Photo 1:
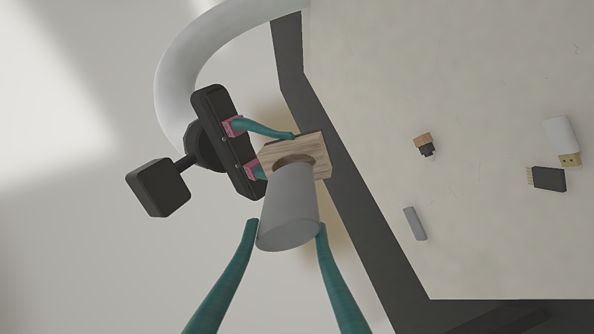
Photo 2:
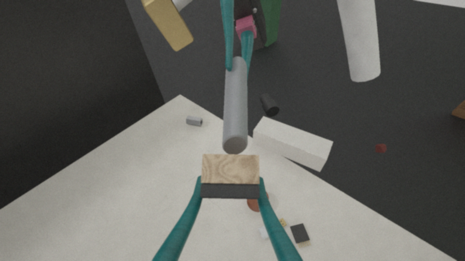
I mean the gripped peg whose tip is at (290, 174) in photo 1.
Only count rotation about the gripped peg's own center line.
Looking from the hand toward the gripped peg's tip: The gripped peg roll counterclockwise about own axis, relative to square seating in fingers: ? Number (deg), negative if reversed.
27

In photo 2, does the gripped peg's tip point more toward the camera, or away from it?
Toward
